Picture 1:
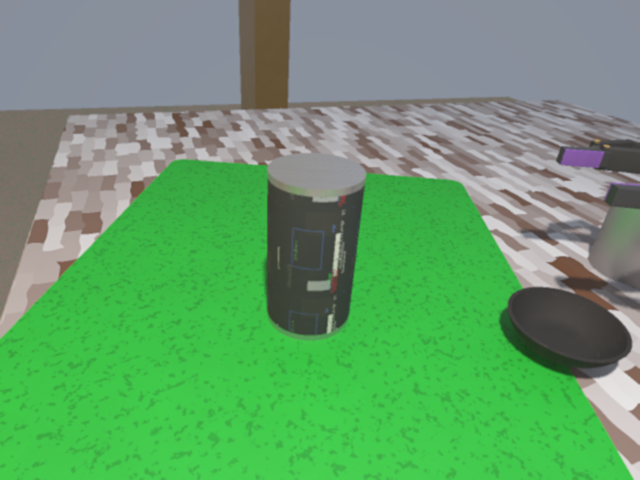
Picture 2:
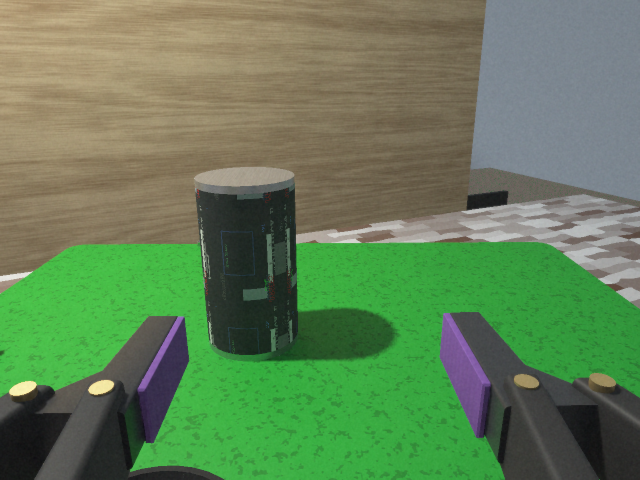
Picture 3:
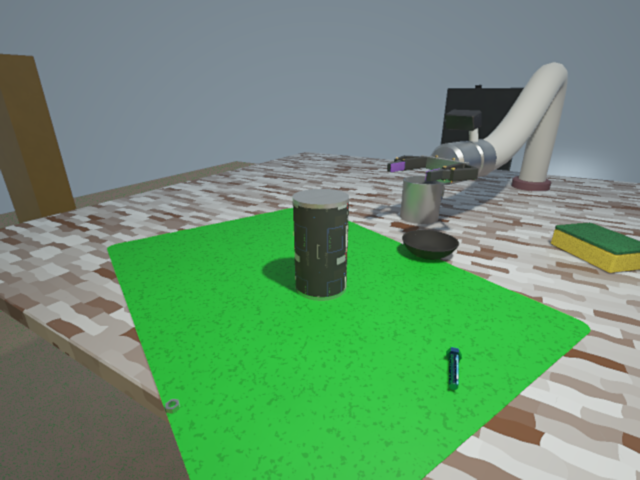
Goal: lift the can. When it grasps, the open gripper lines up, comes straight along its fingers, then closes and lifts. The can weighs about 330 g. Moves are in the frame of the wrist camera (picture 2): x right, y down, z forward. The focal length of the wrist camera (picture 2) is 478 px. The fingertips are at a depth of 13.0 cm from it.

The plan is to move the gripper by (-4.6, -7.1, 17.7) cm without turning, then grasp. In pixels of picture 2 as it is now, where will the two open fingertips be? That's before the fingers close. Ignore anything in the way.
(191, 170) and (299, 169)

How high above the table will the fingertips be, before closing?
12.8 cm

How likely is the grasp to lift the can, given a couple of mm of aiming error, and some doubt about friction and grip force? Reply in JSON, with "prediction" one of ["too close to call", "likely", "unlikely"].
{"prediction": "too close to call"}

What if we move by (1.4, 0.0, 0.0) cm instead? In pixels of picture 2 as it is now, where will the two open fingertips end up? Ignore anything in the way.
(239, 338) and (492, 335)
